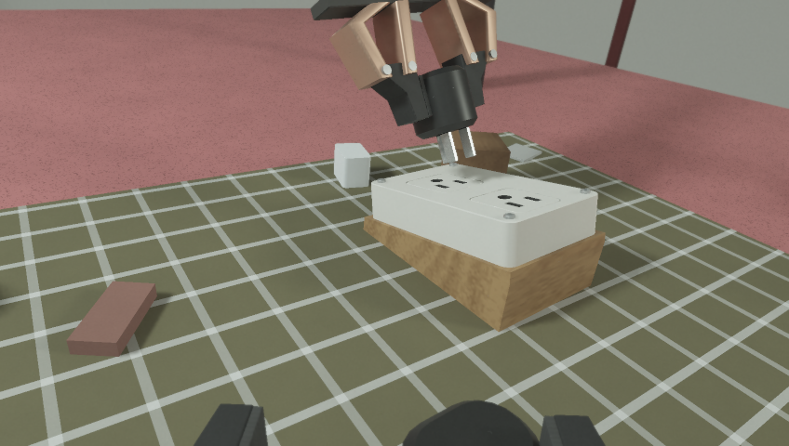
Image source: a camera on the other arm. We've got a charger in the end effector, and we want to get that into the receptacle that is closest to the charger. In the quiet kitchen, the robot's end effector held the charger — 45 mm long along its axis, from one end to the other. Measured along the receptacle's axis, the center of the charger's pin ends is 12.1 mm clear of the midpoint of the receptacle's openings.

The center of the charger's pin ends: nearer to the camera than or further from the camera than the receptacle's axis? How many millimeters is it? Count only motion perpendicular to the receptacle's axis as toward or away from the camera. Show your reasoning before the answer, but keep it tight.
Tip at [455, 161], receptacle at [444, 182]
Gap along the axis ≈ 12.1 mm
Pushed straight in, it lands at [455, 183]
Its miss has a component of 1.6 px nearer to the camera
Scale that way ≈ 0.47 px/mm
Offset = 1.6 / 0.47 = 3.4 mm
So: Nearer, 3.4 mm
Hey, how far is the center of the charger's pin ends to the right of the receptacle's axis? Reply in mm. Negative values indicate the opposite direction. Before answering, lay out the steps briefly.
Tip at [455, 161], receptacle at [444, 182]
Gap along the axis ≈ 12.1 mm
Pushed straight in, it lands at [455, 183]
Its miss has a component of 11.1 px to the right
Scale that way ≈ 1.92 px/mm
Offset = 11.1 / 1.92 = 5.8 mm
So: +5.8
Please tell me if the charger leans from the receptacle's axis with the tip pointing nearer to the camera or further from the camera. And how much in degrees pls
Nearer, 10°
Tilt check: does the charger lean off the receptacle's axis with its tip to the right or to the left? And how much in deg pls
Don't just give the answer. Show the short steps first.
Tip at [455, 161]
30 mm back along its center line: [440, 103]
If it were straight, that would be at [454, 101]
The difference has a component of 14.6 px to the left
At about 2.0 px/mm, that's 14.6 / 2.0 = 7.3 mm
Its back end leans asin(7.3 / 30) = 14° that way, so its tip points to the right
So: Right, 14°
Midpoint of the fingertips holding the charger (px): [442, 115]
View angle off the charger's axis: 88°
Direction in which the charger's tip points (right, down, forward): [0.27, 0.96, 0.11]
